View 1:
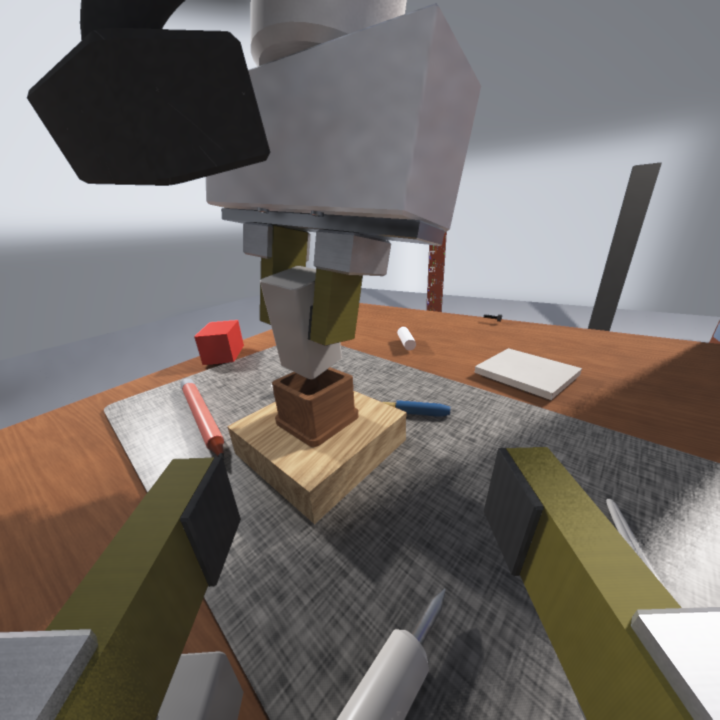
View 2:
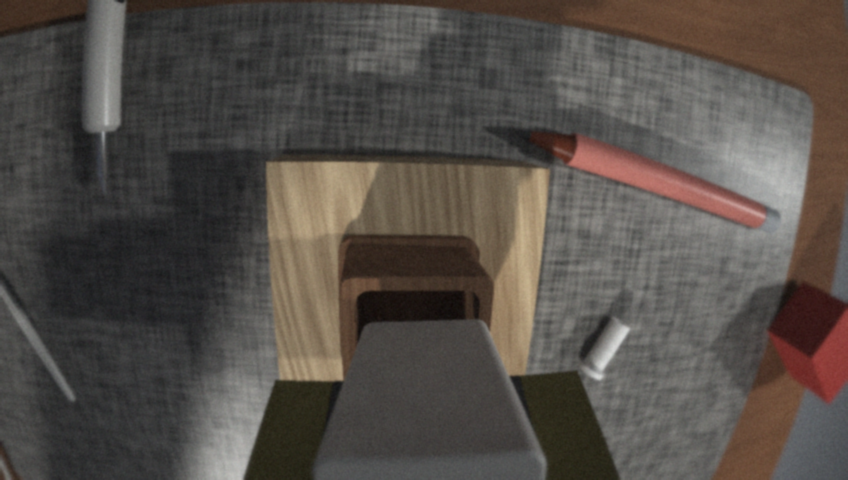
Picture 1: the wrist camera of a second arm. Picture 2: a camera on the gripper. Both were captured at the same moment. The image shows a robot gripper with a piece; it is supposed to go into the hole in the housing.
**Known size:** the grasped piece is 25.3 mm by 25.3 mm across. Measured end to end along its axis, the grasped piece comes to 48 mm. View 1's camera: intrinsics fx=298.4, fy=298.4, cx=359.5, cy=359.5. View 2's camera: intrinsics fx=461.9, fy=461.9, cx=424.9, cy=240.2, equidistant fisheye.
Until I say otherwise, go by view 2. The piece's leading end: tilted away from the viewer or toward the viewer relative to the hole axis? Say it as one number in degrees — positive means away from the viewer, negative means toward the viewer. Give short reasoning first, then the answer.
Leading end at (426, 377)
30 mm back along its center line: (429, 458)
If it were straight, that would be at (448, 477)
The difference has a component of 20.5 px toward the viewer
At about 4.52 px/mm, that's 20.5 / 4.52 = 4.5 mm
Its tail end leans asin(4.5 / 30) = 9° that way, so its leading end points away from the viewer
Final answer: +9

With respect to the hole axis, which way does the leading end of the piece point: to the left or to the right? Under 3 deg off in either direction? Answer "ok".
right

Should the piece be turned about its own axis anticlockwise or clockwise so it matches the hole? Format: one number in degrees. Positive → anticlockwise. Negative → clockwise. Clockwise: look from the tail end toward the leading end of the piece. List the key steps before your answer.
Across its leading end, its midline runs from (368, 378) to (484, 374)
Matched to the hole, that would run from (368, 375) to (484, 378)
So it's rolled about 4° anticlockwise
Final answer: -4

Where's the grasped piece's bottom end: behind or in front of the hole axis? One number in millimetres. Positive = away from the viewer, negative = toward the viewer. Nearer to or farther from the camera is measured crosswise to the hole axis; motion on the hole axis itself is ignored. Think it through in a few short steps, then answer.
View 2: leading end at (426, 377), hole at (416, 347)
View 1: leading end at (311, 361), hole at (312, 378)
Let g be the gap along the axis, d the offset away from view 2's camera, and s the offset to the right in view 2
s ≈ 0.8 mm
In view 2 it looks 6.7 mm out along the axis: 0.49 g + 0.87 d - 0.01 s = 6.7
In view 1 it looks 9.6 mm out along the axis: 0.89 g + 0.34 d + 0.3 s = 9.6
Solving: g = 9.6 mm, d = 2.3 mm
Final answer: +2.3
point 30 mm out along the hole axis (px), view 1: (305, 328)
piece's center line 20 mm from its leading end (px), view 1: (306, 329)
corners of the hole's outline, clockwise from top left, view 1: (277, 381), (315, 364), (346, 376), (309, 396)
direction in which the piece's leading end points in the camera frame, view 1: [0.06, 0.83, 0.56]
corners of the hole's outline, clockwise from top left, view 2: (354, 290), (481, 290), (471, 394), (356, 397)
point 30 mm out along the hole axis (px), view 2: (433, 430)
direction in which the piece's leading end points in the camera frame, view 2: [-0.01, -0.13, 0.99]
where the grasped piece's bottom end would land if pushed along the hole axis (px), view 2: (421, 355)
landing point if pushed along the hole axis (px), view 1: (313, 376)
